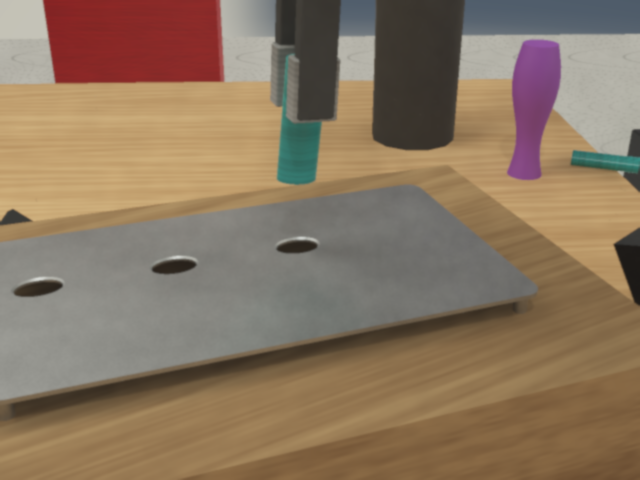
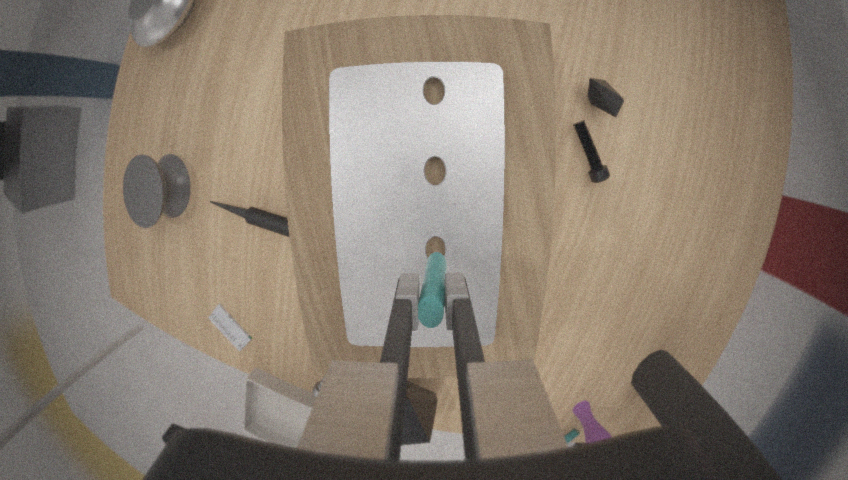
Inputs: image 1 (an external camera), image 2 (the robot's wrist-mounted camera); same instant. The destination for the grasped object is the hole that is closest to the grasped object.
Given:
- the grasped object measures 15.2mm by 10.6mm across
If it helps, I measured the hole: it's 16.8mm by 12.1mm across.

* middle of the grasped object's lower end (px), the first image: (296, 178)
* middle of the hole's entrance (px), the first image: (297, 245)
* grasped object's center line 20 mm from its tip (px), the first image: (301, 128)
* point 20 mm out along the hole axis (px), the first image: (296, 198)
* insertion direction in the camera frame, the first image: [0.00, 0.89, 0.45]
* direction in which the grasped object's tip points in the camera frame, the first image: [-0.10, 0.87, 0.49]
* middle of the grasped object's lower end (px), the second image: (436, 265)
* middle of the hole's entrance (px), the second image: (435, 250)
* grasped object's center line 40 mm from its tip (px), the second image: (431, 304)
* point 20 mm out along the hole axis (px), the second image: (436, 260)
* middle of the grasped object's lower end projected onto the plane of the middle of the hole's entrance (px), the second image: (435, 250)
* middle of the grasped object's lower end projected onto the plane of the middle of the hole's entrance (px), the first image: (297, 245)

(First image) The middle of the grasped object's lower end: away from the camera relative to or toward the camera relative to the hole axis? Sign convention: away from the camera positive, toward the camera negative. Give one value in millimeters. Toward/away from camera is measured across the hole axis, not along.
0.1

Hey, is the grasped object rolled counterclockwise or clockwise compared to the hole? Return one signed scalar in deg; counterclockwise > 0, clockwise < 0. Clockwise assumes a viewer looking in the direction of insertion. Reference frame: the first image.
0
